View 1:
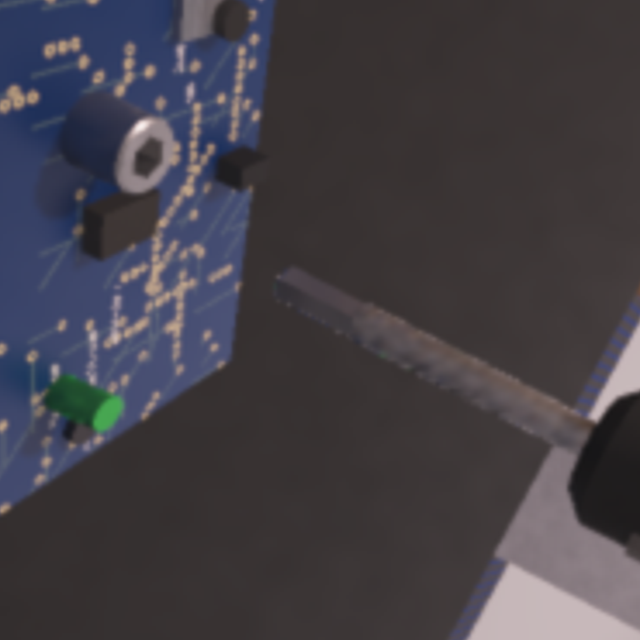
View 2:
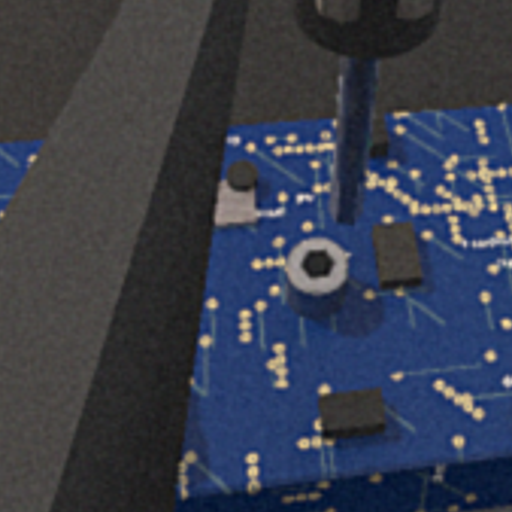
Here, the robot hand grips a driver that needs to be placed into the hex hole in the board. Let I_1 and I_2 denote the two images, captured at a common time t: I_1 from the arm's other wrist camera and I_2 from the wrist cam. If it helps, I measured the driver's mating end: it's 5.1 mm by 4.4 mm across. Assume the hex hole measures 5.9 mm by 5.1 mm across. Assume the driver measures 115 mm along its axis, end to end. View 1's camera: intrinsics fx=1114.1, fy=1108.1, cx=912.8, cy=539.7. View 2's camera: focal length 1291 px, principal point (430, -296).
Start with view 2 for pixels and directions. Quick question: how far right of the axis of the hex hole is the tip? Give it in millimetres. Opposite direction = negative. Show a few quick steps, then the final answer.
Tip at (345, 212), hex hole at (317, 263)
Gap along the axis ≈ 22.6 mm
Pushed straight in, it lands at (338, 307)
Its miss has a component of 23.4 px right
Scale that way ≈ 6.29 px/mm
Offset = 23.4 / 6.29 = 3.7 mm
=> 3.7

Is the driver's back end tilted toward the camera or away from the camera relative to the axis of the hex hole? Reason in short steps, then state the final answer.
If it were straight, the driver would be seen about 38° from end-on
It's seen about 35° from end-on
Its back end leans 38 - 35 = 3° toward the camera, so its tip points away from the camera
=> Toward

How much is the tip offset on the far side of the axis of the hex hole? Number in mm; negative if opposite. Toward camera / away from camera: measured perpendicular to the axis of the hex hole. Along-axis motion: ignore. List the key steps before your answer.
View 2: tip at (345, 212), hex hole at (317, 263)
View 1: tip at (285, 283), hex hole at (148, 157)
Let g be the gap along the axis, d the offset away from view 2's camera, and s the offset to the right in view 2
s ≈ 3.7 mm
In view 2 it looks 7.1 mm out along the axis: 0.58 g + 0.81 d - 0.01 s = 7.1
In view 1 it looks 17.3 mm out along the axis: 0.88 g + 0.44 d + 0.2 s = 17.3
Solving: g = 22.5 mm, d = -7.3 mm
=> -7.3
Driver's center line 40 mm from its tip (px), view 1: (582, 437)
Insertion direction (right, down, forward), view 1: [-0.89, -0.44, -0.15]
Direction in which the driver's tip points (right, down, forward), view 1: [-0.88, -0.46, -0.11]
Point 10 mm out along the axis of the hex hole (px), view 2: (320, 223)
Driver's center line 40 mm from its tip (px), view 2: (364, 24)
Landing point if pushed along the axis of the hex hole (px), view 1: (100, 194)
